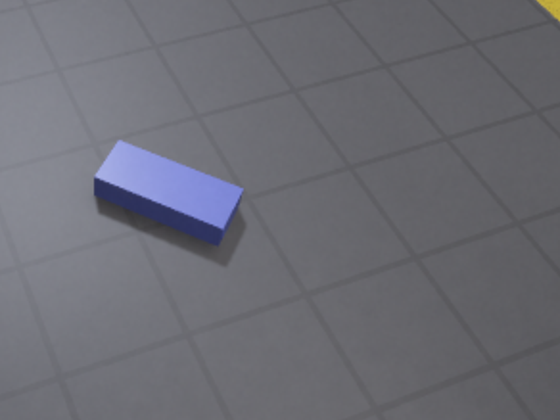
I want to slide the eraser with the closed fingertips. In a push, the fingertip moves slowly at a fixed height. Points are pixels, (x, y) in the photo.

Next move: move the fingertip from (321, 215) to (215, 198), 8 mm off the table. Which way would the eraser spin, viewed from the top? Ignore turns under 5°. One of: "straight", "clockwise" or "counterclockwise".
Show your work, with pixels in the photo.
In the photo, it goes mostly left.
The center of mass is at (167, 192).
The push's line passes through the center of mass.
Pushing left, through the center of mass, slides it with almost no turn.
Answer: straight
